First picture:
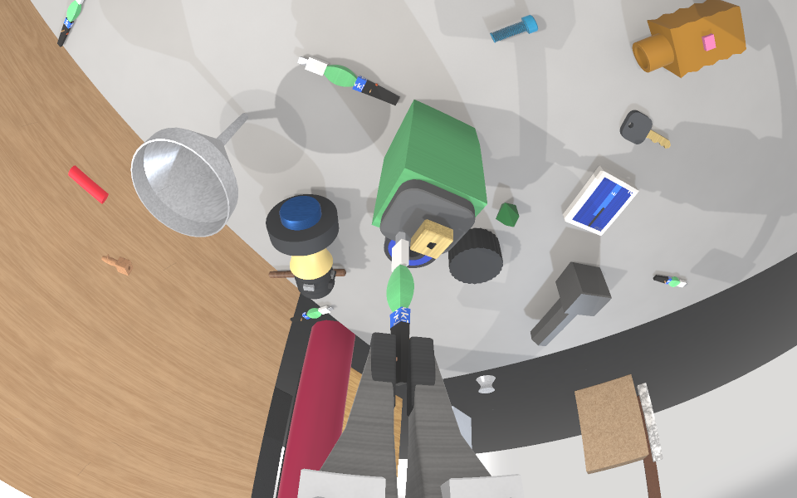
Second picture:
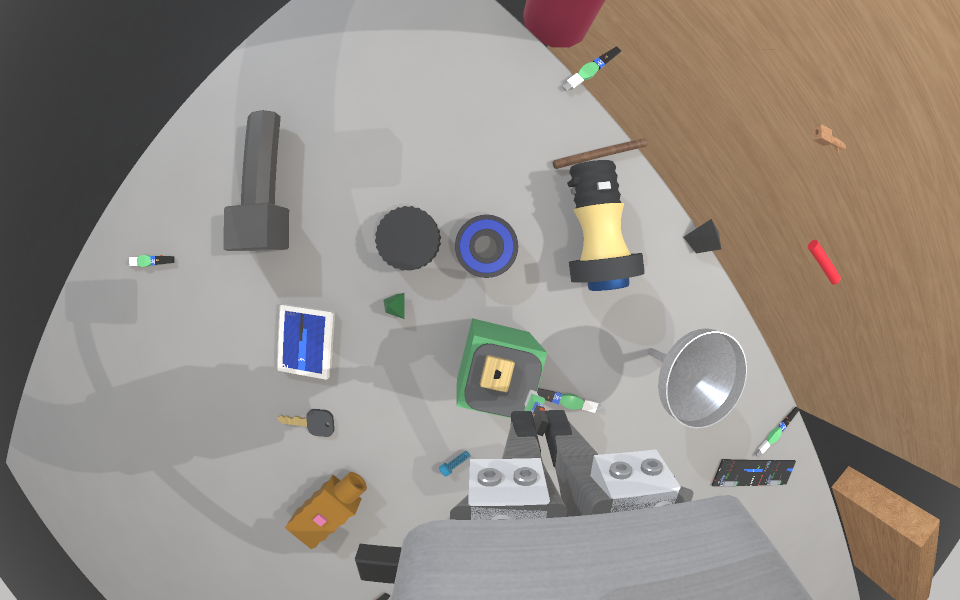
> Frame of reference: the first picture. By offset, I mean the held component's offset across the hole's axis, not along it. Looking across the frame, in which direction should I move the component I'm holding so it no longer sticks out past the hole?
To the right.

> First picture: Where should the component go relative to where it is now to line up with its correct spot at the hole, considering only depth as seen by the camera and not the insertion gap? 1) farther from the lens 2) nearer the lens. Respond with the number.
1

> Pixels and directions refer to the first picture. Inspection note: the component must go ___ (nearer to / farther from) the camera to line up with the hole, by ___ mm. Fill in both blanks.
Farther from, 11.9 mm

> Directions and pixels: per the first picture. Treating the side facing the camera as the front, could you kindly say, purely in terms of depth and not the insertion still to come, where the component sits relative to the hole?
In front of it

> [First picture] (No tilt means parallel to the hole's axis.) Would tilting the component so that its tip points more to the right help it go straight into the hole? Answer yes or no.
yes

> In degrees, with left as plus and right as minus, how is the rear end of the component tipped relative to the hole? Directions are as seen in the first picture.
-6°

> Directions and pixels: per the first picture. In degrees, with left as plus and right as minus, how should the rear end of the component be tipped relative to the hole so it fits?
+6°

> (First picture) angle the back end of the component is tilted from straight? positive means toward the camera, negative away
-3°

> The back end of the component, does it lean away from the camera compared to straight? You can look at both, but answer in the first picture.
Yes

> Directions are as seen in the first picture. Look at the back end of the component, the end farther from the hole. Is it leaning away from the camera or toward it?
Away
